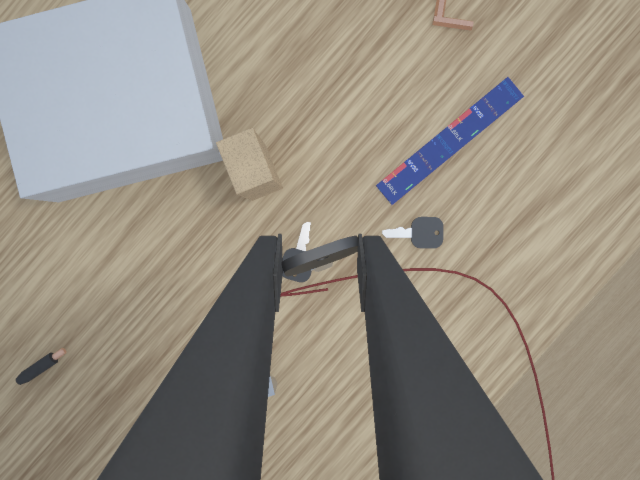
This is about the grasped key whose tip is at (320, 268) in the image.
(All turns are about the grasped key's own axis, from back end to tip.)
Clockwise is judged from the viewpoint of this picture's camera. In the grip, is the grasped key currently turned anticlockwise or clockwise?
anticlockwise
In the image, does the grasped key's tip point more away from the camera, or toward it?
away
